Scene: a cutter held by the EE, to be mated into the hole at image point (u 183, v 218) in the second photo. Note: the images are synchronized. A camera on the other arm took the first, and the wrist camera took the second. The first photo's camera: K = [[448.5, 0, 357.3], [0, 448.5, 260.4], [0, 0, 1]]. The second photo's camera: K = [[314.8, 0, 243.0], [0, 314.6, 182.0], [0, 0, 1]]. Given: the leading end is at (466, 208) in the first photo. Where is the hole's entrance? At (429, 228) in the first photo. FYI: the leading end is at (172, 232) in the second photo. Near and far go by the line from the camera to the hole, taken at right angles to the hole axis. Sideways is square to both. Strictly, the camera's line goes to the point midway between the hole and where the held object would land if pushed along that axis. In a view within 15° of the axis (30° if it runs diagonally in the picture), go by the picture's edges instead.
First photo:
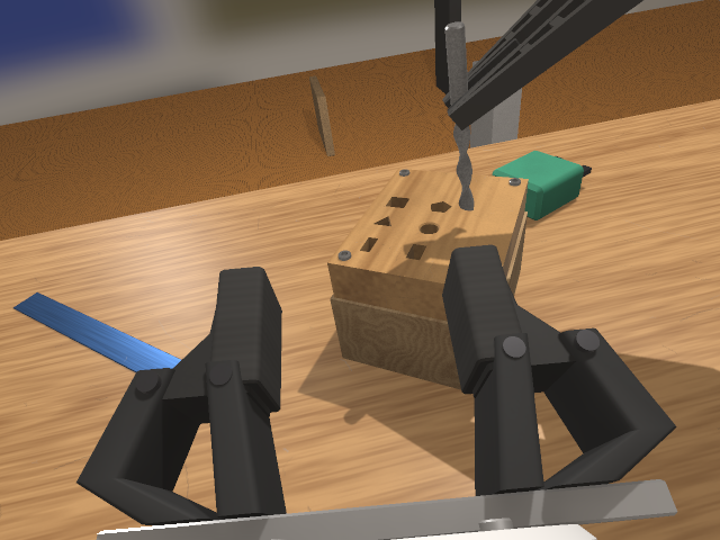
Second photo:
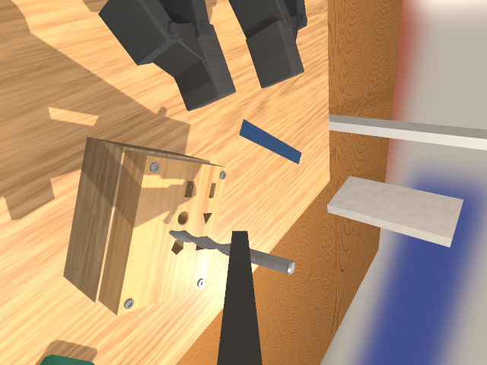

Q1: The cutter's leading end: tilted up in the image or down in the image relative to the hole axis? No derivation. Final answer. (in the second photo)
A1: down
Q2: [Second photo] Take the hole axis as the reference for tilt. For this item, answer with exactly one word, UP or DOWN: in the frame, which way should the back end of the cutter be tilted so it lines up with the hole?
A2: DOWN
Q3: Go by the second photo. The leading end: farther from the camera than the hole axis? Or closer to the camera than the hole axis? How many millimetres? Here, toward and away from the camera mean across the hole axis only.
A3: 12.0 mm closer
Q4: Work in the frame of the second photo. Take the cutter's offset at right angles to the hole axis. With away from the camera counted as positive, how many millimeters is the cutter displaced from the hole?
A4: -12.0 mm
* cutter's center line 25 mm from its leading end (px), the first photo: (463, 154)
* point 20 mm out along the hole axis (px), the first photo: (427, 186)
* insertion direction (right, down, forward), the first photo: [0.12, 0.79, 0.60]
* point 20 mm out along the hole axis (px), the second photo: (208, 228)
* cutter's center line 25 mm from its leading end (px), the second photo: (208, 243)
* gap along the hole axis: 8.6 mm
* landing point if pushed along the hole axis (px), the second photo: (162, 228)
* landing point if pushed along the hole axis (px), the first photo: (466, 225)
